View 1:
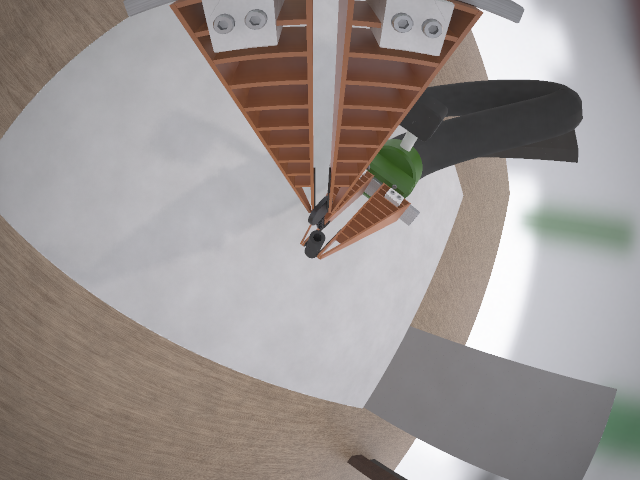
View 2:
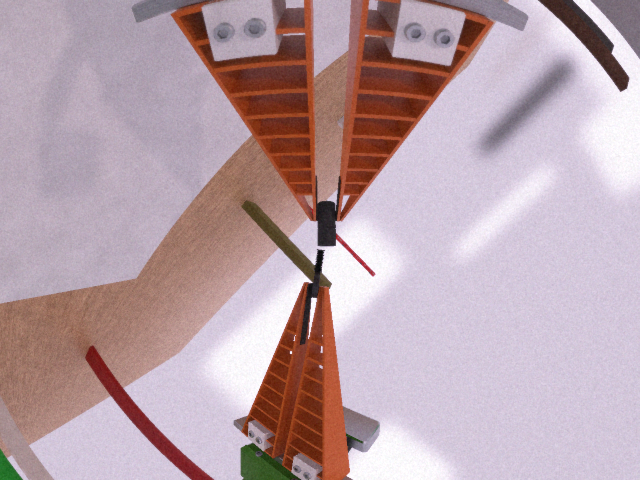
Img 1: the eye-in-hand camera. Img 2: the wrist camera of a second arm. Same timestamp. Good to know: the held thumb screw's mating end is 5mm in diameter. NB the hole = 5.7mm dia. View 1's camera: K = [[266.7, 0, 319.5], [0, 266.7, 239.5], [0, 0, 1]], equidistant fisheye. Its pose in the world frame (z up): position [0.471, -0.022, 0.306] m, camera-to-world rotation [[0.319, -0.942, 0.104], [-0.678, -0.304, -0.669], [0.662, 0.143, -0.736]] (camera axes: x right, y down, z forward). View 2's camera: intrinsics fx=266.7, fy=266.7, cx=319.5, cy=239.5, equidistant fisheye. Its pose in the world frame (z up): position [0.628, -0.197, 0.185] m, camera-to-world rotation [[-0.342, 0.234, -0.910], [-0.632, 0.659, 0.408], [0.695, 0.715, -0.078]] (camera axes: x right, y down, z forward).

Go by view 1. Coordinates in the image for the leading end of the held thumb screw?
(320, 225)
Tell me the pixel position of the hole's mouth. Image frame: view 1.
(317, 237)
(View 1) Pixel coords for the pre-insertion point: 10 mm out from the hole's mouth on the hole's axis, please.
(320, 230)
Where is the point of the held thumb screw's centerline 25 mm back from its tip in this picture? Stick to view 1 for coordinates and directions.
(321, 204)
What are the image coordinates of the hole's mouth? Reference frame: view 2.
(326, 245)
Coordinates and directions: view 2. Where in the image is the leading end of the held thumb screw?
(321, 249)
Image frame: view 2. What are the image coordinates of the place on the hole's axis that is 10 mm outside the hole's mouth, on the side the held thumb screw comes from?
(326, 263)
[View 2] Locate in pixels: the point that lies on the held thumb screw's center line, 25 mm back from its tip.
(314, 294)
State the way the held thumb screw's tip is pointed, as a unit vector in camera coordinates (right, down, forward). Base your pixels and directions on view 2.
[0.14, -0.99, 0.03]
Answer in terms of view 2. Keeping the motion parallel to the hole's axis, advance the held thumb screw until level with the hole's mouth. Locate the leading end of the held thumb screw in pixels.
(321, 244)
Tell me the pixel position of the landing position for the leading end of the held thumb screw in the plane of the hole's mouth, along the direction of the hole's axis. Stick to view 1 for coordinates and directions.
(319, 227)
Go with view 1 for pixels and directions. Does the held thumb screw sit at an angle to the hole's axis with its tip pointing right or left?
right
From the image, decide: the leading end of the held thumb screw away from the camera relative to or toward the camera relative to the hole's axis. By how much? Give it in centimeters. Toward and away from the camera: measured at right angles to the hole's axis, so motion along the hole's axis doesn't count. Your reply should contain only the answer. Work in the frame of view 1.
away, 0.7 cm
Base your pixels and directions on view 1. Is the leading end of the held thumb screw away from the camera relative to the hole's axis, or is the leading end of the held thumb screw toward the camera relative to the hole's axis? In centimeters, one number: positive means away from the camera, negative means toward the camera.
+0.7
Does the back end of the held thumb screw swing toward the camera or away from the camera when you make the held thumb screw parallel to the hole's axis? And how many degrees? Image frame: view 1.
away, 4°
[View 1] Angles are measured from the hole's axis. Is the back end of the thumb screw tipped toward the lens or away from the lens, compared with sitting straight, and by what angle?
Toward the lens, 4°
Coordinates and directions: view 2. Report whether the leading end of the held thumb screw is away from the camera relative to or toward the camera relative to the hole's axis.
toward
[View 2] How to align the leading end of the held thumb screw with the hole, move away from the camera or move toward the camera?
away
